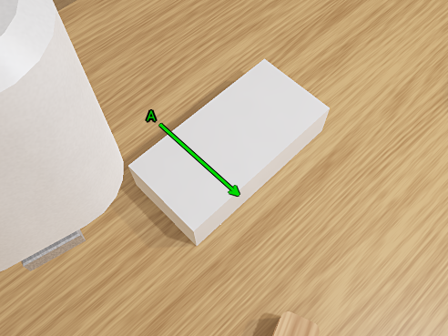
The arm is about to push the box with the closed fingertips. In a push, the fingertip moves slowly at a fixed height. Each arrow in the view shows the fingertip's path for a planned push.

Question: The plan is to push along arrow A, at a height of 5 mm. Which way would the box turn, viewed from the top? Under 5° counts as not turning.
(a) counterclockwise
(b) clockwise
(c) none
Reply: a
